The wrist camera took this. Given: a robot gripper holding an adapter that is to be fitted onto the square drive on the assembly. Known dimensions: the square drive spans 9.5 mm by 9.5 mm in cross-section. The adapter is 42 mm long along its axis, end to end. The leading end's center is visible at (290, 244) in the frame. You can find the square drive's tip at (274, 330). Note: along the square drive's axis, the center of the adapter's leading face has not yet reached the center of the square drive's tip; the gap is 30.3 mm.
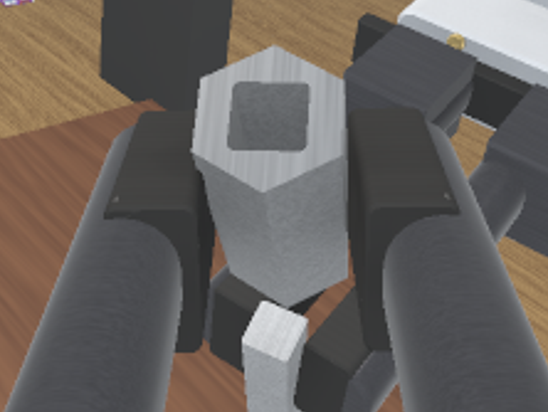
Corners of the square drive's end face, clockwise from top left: (262, 299), (308, 318), (287, 362), (240, 342)
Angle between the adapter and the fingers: 51.2°
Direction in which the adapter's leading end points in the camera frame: [0.09, 0.51, 0.85]
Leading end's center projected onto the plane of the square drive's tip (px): (290, 327)
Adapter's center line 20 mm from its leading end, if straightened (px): (291, 175)
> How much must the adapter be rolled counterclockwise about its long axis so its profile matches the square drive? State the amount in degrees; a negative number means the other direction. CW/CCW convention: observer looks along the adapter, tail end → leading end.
-20.8
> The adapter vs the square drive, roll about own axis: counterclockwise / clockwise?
Counterclockwise
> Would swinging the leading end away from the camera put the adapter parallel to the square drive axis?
No
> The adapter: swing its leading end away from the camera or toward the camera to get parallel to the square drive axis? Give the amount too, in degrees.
7.4° toward
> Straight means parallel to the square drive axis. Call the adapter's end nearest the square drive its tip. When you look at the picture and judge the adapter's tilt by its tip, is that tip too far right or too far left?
The tip is too far right.
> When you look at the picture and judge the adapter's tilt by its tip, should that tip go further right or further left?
The tip should go further left.
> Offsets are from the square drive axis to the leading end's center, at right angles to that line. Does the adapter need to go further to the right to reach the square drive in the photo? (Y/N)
N
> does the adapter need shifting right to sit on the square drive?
no
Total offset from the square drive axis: 3.1 mm
